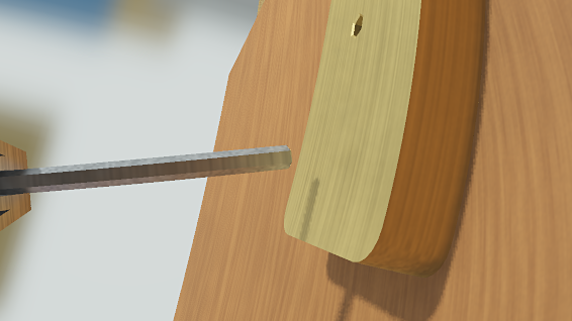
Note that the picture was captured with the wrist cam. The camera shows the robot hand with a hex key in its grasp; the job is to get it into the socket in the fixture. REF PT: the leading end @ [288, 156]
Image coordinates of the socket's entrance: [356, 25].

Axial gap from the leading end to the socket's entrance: 7.0 mm
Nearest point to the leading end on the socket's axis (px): [327, 14]
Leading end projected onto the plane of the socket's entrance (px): [319, 165]
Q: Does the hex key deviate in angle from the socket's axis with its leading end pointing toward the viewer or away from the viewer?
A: Away
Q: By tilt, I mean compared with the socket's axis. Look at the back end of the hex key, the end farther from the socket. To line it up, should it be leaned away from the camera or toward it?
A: Away
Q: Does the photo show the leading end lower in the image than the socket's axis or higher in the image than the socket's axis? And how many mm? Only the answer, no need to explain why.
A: 30.3 mm lower
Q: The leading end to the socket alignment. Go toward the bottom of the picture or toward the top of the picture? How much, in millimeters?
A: 30.3 mm up
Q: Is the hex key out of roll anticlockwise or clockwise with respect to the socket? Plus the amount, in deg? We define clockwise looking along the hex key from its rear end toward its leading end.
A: 0°
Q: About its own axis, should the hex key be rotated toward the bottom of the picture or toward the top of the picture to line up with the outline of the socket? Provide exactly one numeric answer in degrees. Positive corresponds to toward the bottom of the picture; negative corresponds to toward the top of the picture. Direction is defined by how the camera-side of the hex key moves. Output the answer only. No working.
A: 0
